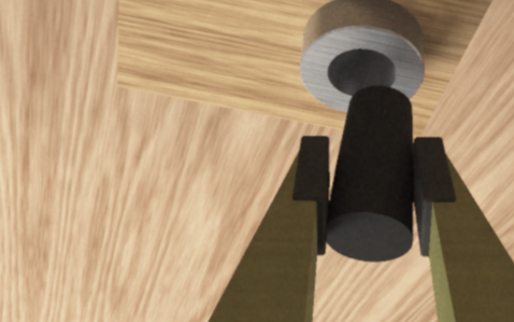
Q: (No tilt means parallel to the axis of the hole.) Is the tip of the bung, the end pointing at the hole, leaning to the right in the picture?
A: Yes

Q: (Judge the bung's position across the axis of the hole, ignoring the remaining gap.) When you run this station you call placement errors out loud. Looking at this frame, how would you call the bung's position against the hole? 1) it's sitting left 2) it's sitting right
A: 2
